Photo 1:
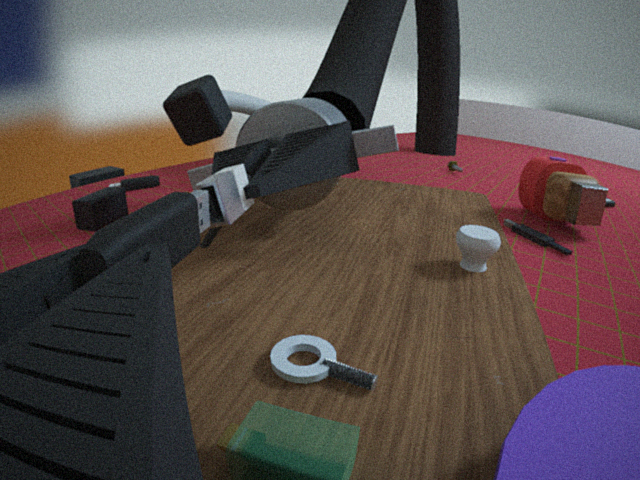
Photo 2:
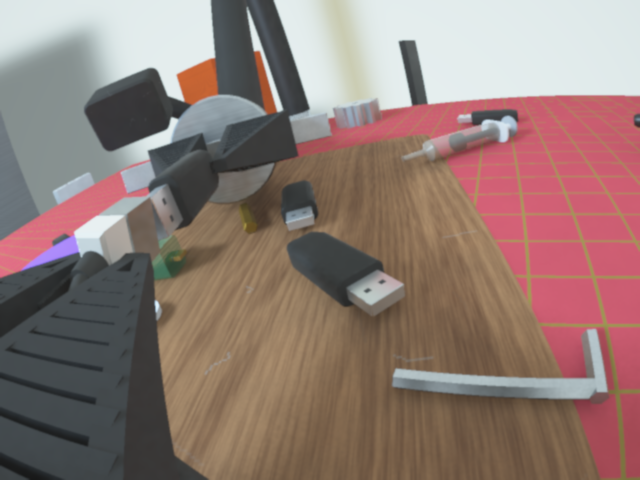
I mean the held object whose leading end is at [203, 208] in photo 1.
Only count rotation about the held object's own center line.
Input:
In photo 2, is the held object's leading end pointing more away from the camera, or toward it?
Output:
toward
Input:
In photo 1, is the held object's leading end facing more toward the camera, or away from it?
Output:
away
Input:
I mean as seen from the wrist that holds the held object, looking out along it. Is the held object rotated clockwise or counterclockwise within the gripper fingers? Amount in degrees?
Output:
4° clockwise
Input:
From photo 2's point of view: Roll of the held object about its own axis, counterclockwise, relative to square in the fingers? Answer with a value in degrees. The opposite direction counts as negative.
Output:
+4
